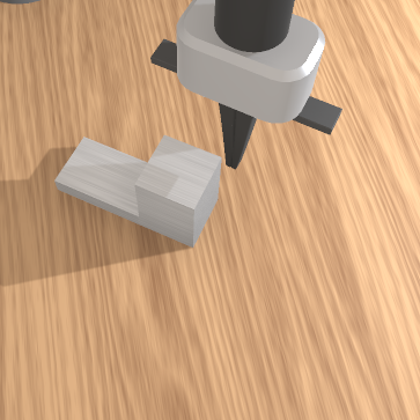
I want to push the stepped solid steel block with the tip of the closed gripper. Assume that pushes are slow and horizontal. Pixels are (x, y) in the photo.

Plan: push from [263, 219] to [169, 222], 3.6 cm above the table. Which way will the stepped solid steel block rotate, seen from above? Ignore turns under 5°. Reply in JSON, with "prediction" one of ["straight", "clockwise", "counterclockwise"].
{"prediction": "clockwise"}
